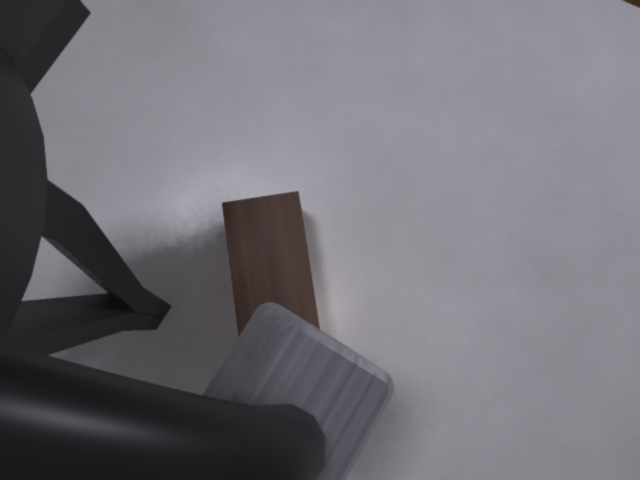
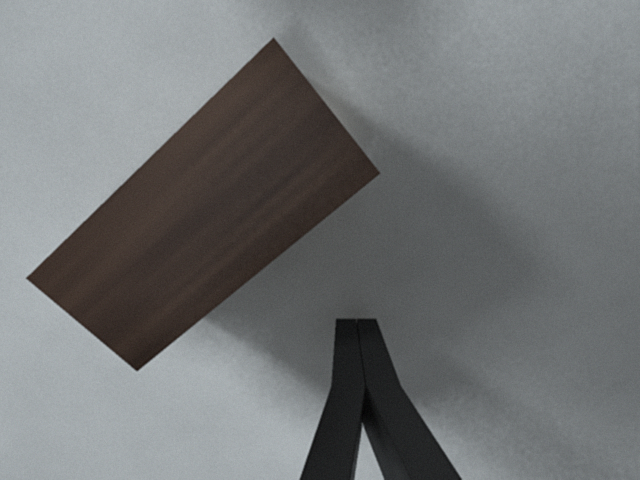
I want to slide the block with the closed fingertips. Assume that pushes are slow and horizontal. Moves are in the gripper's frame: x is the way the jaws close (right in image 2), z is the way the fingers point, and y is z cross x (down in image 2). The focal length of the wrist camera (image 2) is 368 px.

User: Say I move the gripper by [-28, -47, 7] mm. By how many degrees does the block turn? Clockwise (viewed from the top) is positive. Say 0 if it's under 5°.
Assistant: -41
